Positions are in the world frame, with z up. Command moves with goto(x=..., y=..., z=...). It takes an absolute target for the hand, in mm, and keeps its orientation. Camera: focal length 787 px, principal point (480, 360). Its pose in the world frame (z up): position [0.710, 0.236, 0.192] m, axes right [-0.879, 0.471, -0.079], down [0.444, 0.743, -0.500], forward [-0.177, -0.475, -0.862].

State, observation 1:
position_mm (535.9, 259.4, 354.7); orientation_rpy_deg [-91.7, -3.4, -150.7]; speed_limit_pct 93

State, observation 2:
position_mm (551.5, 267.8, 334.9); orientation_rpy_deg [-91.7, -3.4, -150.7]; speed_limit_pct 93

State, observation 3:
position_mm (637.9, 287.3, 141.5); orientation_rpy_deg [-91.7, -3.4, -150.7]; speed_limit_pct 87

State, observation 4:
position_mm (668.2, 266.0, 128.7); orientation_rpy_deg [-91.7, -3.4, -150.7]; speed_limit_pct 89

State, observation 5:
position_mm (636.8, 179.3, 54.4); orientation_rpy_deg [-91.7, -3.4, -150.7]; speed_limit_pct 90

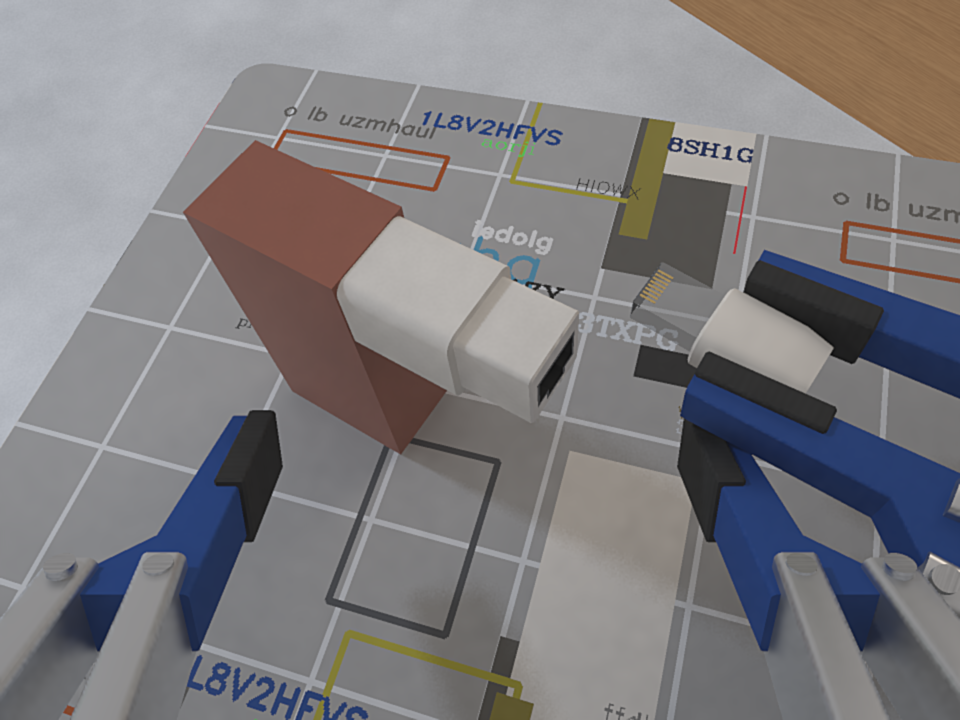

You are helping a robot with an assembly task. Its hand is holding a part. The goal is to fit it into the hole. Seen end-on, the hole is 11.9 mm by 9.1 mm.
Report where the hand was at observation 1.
(535.9, 259.4, 354.7)
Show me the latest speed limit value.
90%
